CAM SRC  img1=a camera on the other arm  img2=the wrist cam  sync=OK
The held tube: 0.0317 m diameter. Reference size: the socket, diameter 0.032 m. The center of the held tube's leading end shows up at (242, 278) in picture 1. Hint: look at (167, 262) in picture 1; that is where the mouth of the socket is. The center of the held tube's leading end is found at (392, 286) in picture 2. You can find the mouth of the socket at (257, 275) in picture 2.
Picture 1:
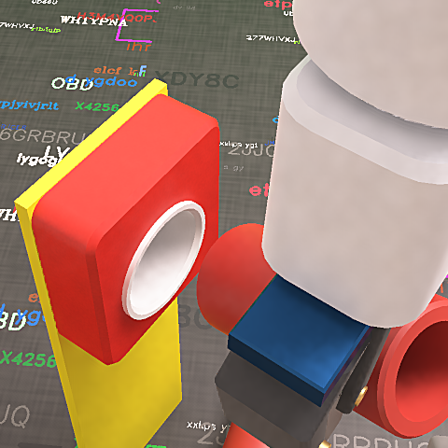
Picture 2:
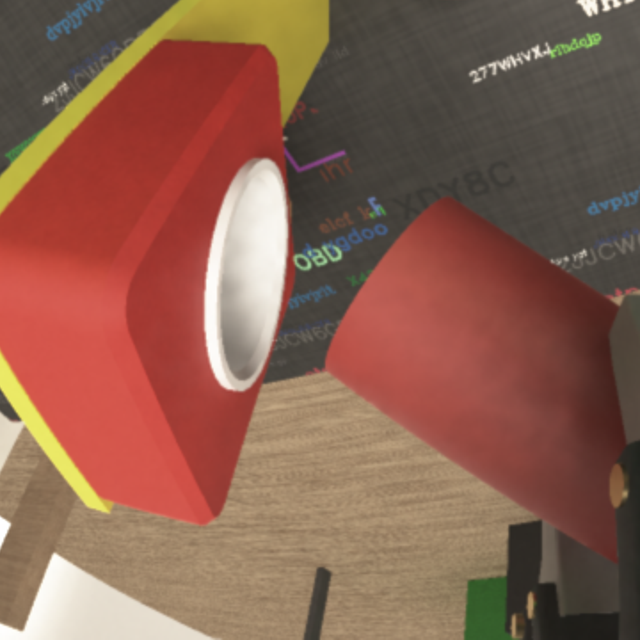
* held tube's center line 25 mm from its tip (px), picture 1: (302, 307)
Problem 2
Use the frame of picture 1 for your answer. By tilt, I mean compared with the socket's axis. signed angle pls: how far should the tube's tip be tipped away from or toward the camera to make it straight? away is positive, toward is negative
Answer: -29.4°
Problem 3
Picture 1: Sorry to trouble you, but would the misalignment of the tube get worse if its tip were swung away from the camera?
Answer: Yes
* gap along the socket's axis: 22.6 mm
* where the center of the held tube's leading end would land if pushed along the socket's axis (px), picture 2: (246, 268)
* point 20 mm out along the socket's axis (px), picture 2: (378, 290)
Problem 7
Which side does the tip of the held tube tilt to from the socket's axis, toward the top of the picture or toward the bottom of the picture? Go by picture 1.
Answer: down
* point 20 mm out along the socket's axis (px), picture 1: (224, 294)
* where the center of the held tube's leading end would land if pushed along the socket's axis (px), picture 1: (178, 242)
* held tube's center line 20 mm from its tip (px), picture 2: (505, 363)
